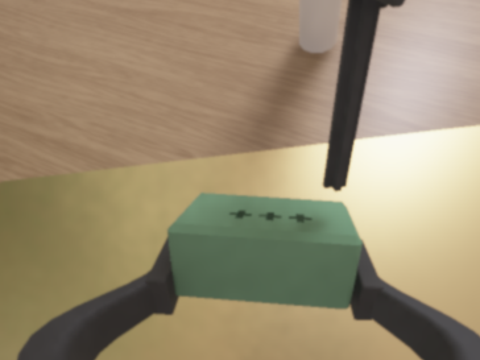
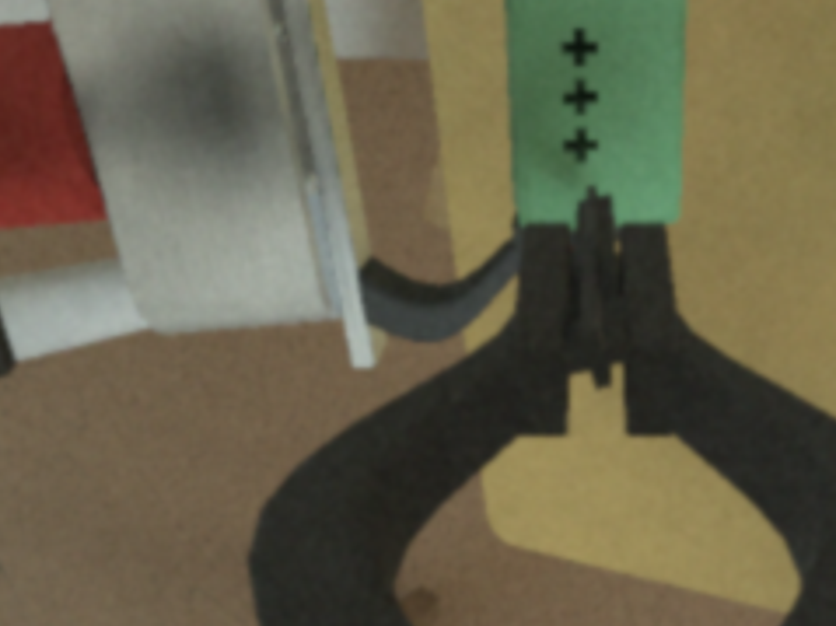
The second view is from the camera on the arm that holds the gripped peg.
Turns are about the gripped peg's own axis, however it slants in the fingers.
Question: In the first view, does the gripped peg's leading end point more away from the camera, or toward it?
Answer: away

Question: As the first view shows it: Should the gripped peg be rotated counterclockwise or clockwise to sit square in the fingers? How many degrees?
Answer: clockwise, 14.3°

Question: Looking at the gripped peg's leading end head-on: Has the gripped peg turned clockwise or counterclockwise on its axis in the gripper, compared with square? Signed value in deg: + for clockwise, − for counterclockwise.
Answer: 14.3
